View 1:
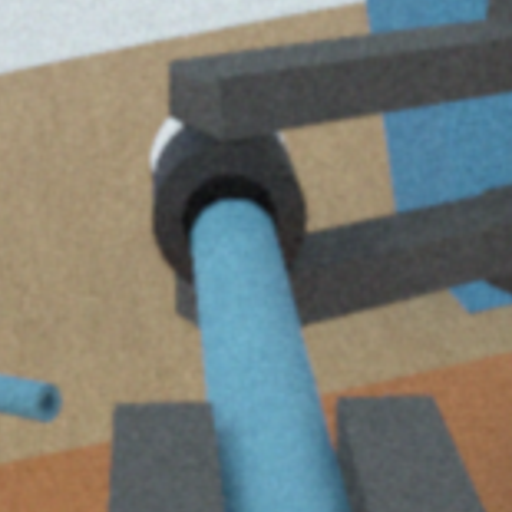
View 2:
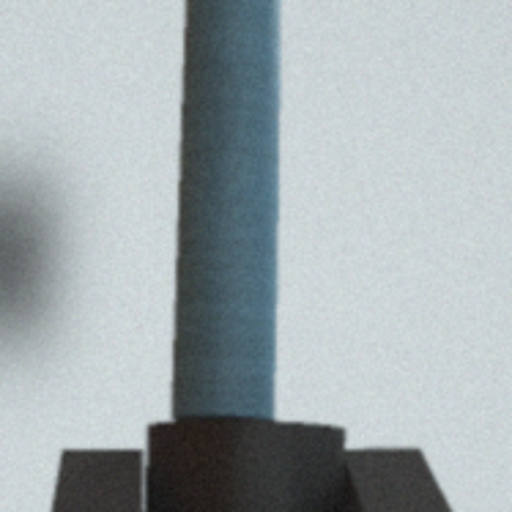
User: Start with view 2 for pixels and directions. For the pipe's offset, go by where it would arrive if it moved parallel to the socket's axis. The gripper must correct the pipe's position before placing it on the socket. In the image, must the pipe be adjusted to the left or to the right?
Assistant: To the right
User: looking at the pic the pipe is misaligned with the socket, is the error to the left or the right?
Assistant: to the left
